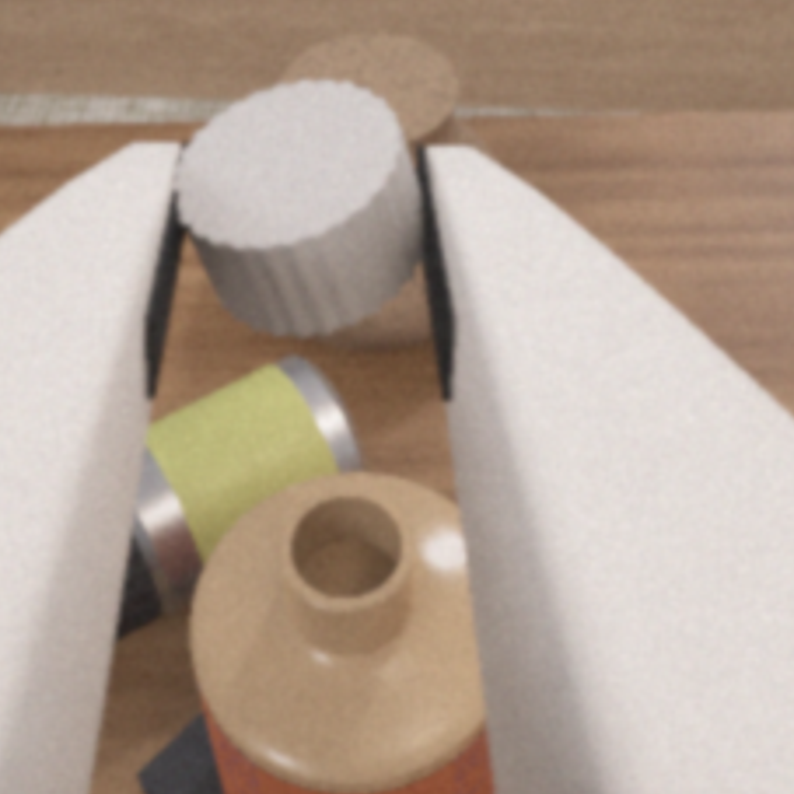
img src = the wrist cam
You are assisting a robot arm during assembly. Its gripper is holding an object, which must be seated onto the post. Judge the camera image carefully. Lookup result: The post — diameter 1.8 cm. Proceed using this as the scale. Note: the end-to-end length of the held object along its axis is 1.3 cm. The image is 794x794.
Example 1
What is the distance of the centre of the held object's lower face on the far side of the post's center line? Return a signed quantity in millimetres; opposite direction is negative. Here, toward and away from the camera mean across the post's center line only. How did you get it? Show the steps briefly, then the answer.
Lower end at [319, 247], post at [346, 545]
Gap along the axis ≈ 52.9 mm
Pushed straight on, it lands at [344, 522]
Its miss has a component of 23.0 px away from the camera
Scale that way ≈ 6.85 px/mm
Offset = 23.0 / 6.85 = 3.4 mm
Answer: +3.4

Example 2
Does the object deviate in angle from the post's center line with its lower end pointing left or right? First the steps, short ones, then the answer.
Lower end at [319, 247]
10 mm back along its center line: [294, 181]
If it were straight, that would be at [313, 179]
The difference has a component of 19.8 px left
At about 9.71 px/mm, that's 19.8 / 9.71 = 2.0 mm
Its upper end leans asin(2.0 / 10) = 12° that way, so its lower end points right
Answer: Right
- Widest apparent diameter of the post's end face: 137 px
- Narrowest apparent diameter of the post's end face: 124 px
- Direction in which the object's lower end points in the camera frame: [0.25, 0.76, 0.60]
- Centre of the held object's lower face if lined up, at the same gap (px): [321, 270]
